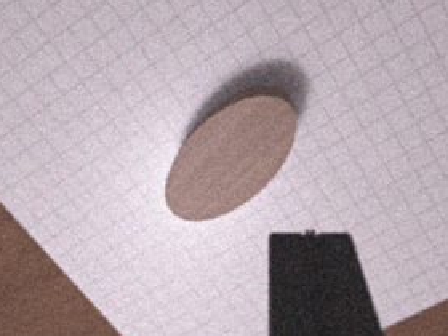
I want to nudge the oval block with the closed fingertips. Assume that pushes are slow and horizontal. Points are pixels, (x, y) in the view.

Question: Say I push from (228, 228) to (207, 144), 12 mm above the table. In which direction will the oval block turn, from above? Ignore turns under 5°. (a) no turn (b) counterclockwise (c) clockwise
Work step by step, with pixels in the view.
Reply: In the view, it goes mostly up.
The center of mass is at (230, 153).
The push's line passes left of the center of mass.
Pushing up, left of the center of mass, turns it clockwise.
Answer: c
